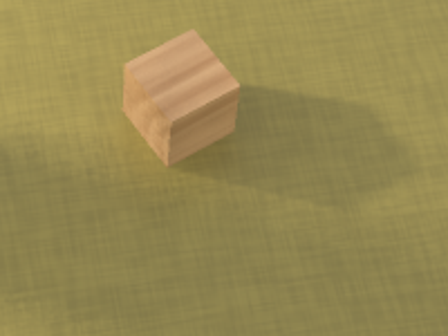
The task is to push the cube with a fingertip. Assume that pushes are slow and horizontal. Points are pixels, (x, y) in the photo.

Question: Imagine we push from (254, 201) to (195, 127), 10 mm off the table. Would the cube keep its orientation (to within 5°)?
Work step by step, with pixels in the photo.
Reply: In the photo, it goes mostly up.
The center of mass is at (180, 98). Projected to the push's height, it's at (179, 106).
The push's line passes through the center of mass.
Pushing up, through the center of mass, slides it with almost no turn.
Answer: Yes
